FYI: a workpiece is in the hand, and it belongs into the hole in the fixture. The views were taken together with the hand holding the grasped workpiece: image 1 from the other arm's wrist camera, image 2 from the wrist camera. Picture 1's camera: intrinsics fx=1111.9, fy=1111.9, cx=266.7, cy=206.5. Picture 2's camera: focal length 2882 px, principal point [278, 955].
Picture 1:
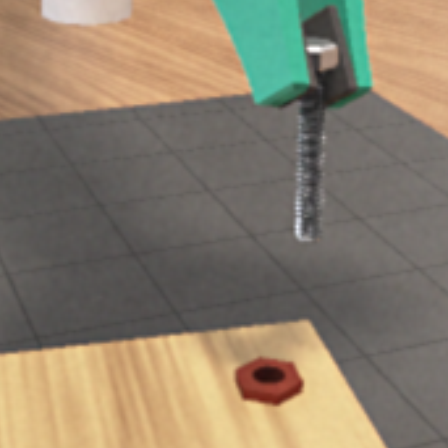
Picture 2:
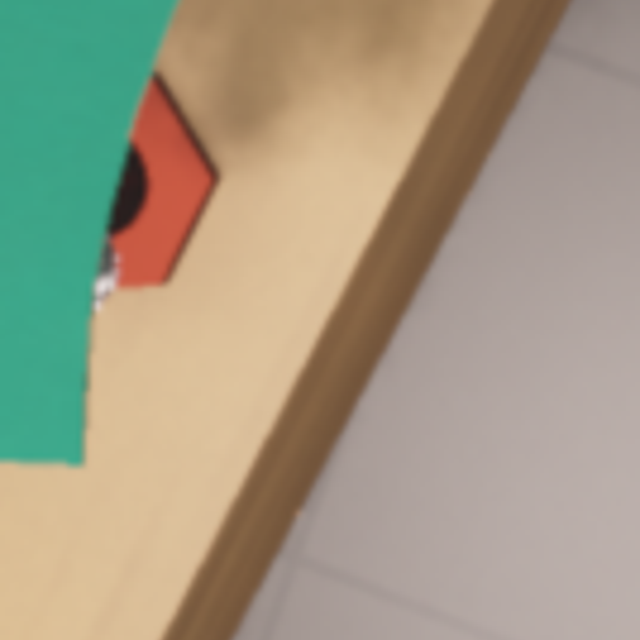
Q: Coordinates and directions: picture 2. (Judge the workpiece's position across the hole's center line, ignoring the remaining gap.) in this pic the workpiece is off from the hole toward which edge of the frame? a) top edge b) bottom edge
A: b

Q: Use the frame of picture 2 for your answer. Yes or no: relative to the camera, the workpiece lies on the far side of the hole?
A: No
